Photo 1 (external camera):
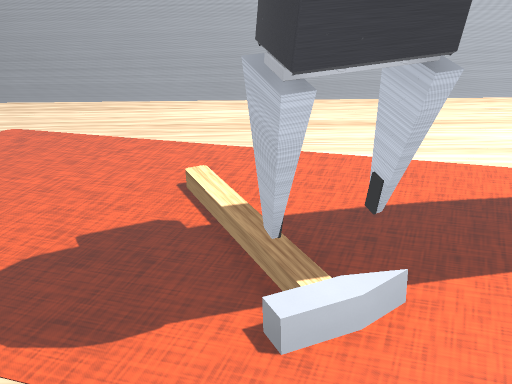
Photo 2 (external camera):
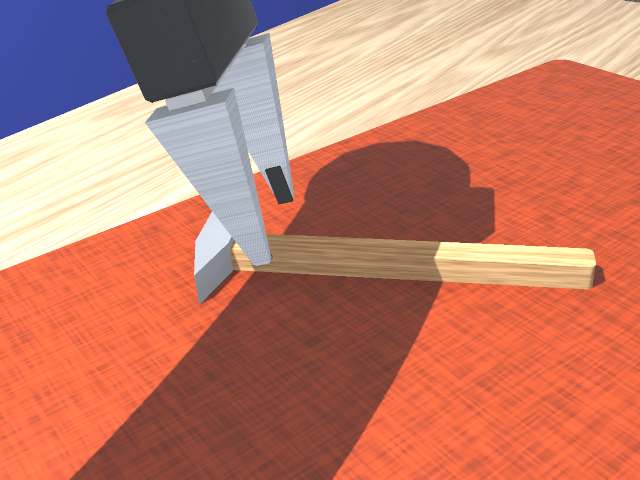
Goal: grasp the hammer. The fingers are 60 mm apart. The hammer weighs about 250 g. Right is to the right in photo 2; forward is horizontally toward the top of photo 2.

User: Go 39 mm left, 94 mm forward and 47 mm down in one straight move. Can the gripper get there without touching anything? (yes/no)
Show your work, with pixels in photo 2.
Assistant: Path of the gripper's tip: [275, 229] to [232, 218]
Height above the table: 37 mm to -11 mm
After 52 mm, a finger hits the hammer at [244, 249].
Answer: no
